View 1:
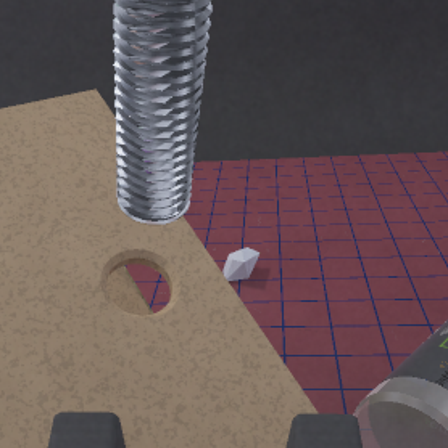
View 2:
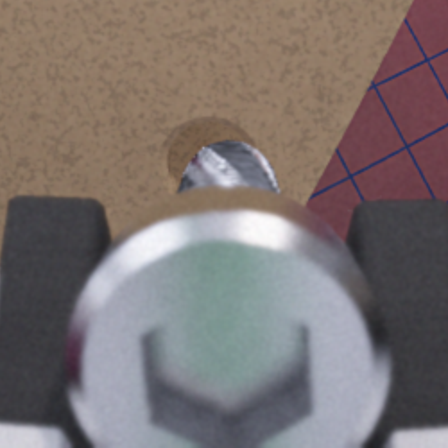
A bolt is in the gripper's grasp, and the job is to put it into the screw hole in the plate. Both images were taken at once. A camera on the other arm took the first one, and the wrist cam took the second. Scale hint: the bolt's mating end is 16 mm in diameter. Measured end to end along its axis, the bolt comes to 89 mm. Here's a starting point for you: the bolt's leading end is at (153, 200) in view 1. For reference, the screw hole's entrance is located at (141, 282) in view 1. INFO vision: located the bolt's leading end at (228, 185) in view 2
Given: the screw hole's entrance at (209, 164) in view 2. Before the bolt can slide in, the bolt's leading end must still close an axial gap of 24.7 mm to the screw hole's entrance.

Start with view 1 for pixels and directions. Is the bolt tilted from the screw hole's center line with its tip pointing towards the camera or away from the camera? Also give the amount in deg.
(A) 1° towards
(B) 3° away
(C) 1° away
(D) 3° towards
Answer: D
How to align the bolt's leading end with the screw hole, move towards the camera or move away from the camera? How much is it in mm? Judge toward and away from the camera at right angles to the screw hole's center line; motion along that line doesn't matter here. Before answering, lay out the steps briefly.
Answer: View 1: tip at (153, 200), screw hole at (141, 282)
View 2: tip at (228, 185), screw hole at (209, 164)
Let g be the gap along the axis, d the offset away from view 1's camera, and s the offset to the right in view 1
s ≈ -2.9 mm
In view 1 it looks 17.6 mm out along the axis: 0.54 g + 0.84 d + 0.02 s = 17.6
In view 2 it looks 3.5 mm across the axis (right is positive): 0.91 d + 0.41 s = 3.5
Solving: g = 24.7 mm, d = 5.2 mm
So: 5.2 mm towards
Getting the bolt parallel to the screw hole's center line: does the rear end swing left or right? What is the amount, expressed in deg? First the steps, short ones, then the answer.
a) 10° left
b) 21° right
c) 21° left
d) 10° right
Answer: Tip at (153, 200)
30 mm back along its center line: (159, 82)
If it were straight, that would be at (184, 95)
The difference has a component of 28.5 px left
At about 5.69 px/mm, that's 28.5 / 5.69 = 5.0 mm
Its rear end leans asin(5.0 / 30) = 10° that way, so its tip points right
So: d
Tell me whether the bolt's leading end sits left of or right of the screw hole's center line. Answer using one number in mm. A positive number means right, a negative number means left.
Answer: -2.9
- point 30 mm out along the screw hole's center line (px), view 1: (165, 207)
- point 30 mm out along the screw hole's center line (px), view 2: (205, 221)
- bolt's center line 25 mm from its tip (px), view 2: (228, 213)
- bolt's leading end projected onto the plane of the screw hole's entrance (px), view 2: (228, 142)
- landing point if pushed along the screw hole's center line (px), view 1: (135, 262)
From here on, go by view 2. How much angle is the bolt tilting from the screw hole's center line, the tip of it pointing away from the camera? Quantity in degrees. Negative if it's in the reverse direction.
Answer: 10
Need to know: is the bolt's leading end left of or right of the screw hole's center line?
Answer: right
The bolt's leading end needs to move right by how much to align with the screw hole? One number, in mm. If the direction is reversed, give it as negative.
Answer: -3.7
